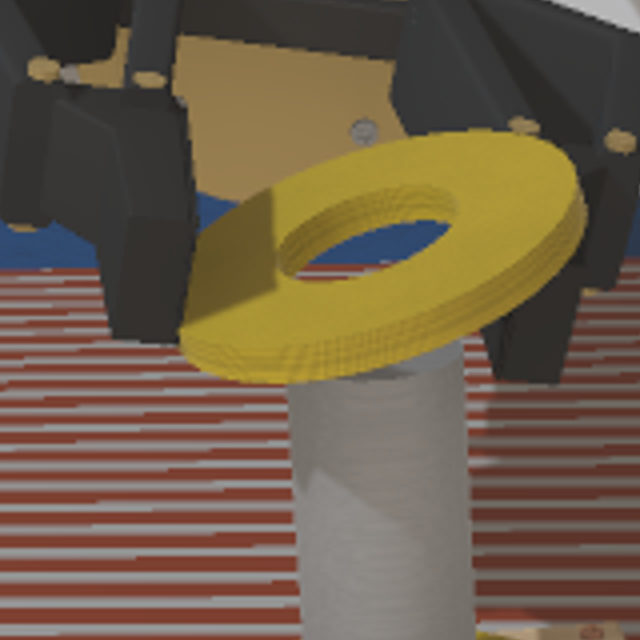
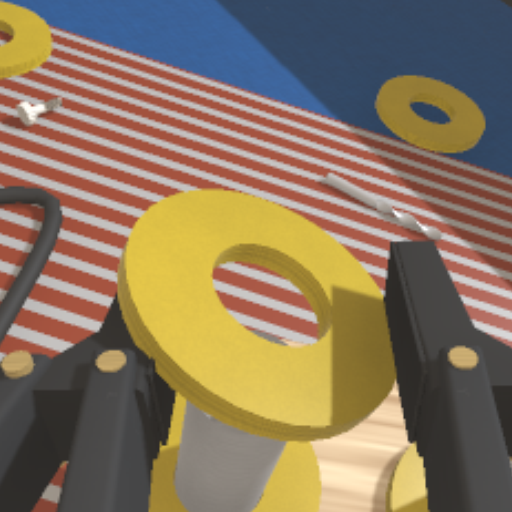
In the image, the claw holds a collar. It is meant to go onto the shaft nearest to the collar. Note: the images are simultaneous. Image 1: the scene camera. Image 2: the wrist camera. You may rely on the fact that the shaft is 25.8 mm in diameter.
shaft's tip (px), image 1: [374, 351]
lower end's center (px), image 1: [378, 267]
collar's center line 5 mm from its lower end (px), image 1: [368, 236]
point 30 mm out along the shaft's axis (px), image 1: [363, 148]
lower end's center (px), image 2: [262, 309]
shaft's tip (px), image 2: [250, 379]
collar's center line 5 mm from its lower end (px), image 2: [272, 294]
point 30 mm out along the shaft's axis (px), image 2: [276, 296]
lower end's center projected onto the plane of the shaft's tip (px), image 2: [250, 348]
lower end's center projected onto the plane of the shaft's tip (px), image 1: [384, 368]
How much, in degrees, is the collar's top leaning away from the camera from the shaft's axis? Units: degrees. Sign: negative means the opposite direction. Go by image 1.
-9
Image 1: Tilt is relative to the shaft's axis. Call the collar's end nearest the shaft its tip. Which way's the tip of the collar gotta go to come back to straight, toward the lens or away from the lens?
Toward
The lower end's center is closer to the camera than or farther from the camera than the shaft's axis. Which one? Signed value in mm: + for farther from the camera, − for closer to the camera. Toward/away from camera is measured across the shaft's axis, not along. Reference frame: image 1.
-8
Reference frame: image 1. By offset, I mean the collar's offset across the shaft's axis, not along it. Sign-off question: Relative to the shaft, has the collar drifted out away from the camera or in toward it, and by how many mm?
In toward the camera, 8 mm
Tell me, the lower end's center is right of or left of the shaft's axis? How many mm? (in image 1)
right, 1 mm
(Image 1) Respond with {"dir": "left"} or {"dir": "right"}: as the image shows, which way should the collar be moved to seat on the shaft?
{"dir": "left"}
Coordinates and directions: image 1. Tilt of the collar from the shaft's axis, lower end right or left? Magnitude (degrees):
right, 15 degrees
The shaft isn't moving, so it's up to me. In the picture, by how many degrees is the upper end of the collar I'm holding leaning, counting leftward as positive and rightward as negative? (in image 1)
15°
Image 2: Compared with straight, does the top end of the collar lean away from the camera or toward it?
away
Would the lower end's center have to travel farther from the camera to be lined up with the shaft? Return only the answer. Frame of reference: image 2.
no
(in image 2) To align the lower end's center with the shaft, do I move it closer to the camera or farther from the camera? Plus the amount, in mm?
closer, 8 mm
